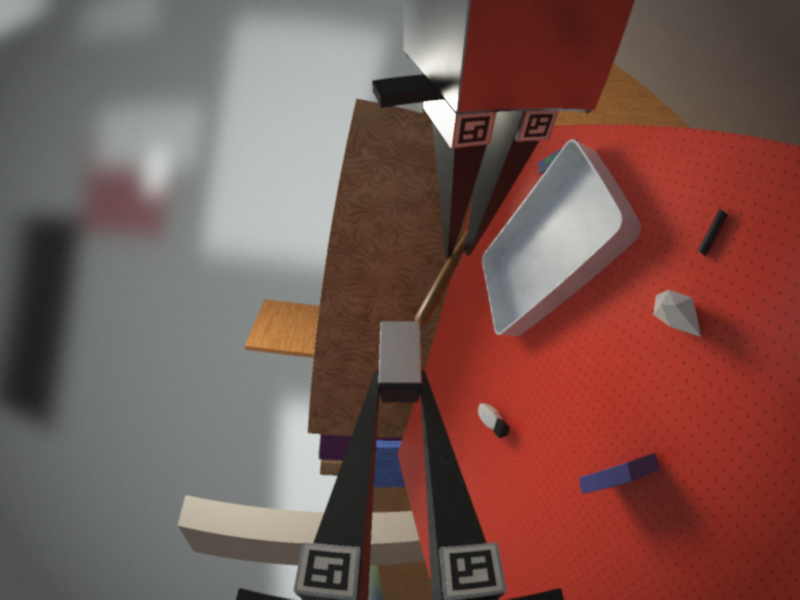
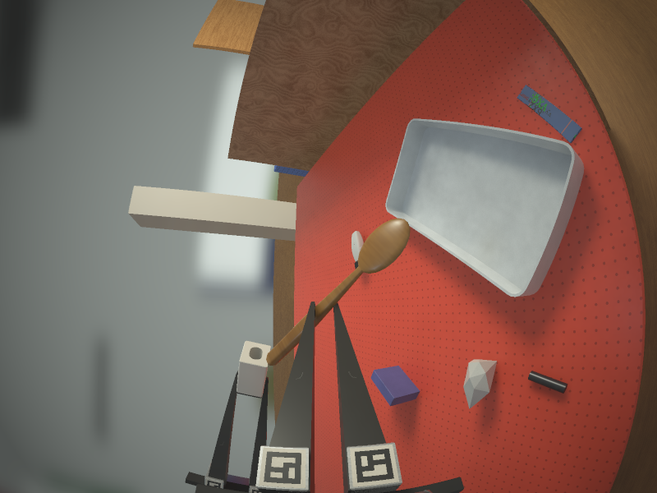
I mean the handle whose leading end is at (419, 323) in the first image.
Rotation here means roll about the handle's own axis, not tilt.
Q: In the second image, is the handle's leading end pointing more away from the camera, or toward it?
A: away

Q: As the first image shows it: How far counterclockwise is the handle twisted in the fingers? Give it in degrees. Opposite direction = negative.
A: -34
